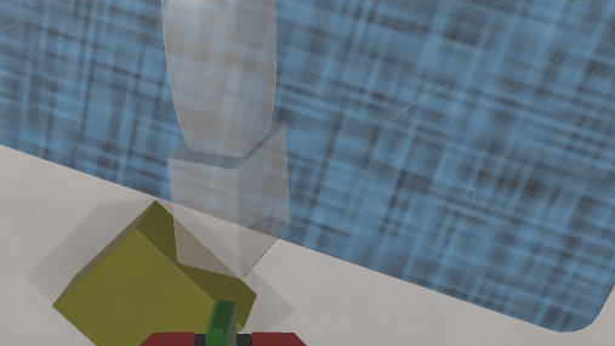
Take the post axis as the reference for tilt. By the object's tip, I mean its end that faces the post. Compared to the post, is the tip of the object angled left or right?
Right.
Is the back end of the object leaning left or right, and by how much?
Left, 2°
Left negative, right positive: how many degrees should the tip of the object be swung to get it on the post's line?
-2°
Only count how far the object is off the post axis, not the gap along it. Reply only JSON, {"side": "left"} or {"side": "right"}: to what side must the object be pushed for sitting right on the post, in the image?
{"side": "left"}
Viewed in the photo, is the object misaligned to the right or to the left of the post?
Right
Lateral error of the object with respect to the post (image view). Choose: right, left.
Right
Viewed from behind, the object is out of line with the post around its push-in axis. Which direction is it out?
Clockwise
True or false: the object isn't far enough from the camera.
False
